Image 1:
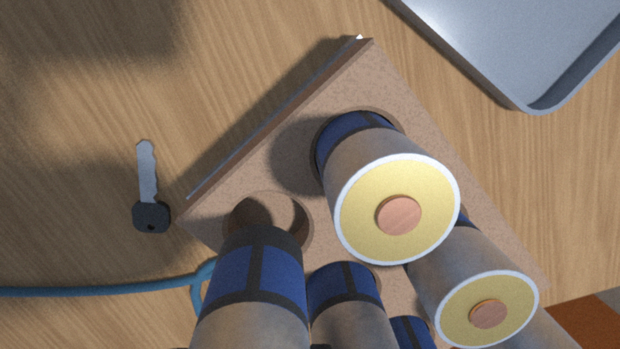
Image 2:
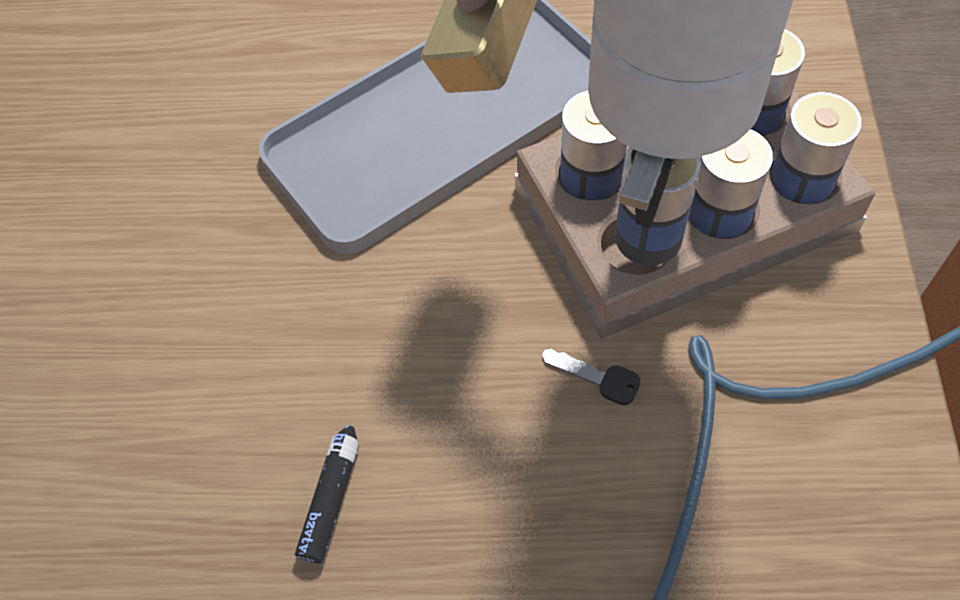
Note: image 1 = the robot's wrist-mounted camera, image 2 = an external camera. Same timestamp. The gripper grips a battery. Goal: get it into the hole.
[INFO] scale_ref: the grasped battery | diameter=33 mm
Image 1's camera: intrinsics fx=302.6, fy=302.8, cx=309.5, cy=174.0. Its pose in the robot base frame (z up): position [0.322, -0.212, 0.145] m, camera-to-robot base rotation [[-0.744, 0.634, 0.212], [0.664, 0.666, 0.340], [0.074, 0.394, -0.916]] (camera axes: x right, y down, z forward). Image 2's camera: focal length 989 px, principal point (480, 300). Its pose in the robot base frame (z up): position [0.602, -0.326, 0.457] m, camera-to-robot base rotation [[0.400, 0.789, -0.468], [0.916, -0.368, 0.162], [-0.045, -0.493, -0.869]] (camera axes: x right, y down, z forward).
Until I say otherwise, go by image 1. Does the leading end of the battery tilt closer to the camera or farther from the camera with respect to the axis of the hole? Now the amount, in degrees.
0 degrees
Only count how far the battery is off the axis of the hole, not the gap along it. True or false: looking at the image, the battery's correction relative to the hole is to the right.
True
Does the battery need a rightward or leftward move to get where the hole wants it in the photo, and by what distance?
Rightward, 1.9 mm
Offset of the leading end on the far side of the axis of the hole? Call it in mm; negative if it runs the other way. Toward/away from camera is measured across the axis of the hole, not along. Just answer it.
6.3
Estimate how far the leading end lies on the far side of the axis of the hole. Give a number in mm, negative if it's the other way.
6.3
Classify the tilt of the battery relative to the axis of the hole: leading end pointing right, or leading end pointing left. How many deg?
0 degrees
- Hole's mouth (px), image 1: (268, 230)
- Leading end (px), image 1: (261, 258)
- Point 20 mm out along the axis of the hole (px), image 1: (266, 262)
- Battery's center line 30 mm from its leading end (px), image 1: (254, 322)
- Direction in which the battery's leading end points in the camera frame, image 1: [-0.07, -0.39, 0.92]
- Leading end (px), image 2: (648, 237)
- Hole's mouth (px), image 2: (635, 241)
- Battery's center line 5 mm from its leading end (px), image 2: (649, 231)
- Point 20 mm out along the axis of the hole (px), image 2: (639, 219)
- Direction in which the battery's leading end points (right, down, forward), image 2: [0.04, 0.49, 0.87]
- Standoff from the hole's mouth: 10.6 mm
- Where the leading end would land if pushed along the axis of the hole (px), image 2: (646, 248)
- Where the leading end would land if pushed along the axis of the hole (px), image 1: (263, 242)
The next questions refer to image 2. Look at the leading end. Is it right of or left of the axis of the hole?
Right
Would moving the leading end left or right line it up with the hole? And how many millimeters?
Left, 5.7 mm
